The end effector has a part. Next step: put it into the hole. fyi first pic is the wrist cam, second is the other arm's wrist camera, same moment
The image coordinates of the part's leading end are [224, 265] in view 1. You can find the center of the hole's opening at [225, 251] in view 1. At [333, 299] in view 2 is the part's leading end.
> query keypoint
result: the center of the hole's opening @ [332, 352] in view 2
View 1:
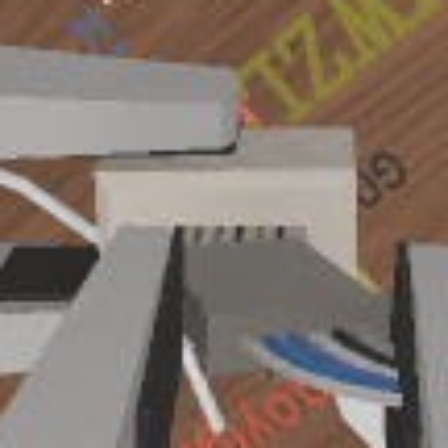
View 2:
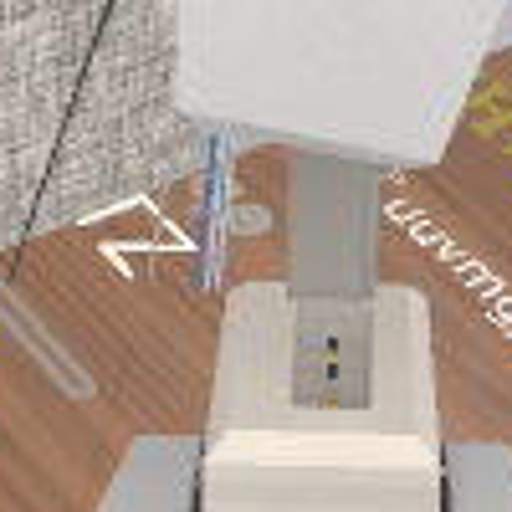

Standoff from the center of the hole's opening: 3.6 mm
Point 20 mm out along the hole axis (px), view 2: [339, 48]
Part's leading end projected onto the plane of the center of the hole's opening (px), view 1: [226, 251]
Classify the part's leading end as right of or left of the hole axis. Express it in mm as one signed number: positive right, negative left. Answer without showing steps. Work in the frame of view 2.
0.0
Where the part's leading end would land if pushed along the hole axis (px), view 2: [332, 351]
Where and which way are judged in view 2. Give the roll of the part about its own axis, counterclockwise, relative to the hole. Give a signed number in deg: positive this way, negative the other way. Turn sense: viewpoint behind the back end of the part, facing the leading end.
-5
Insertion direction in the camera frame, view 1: [0.05, -0.26, 0.96]
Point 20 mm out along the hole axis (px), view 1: [210, 336]
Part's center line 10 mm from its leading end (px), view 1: [265, 302]
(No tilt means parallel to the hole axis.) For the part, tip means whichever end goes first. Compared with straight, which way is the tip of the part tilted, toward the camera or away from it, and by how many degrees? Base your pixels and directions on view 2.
Toward the camera, 24°
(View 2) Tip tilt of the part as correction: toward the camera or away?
As correction, the tip should be tilted 24° away from the camera.
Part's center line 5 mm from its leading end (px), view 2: [335, 220]
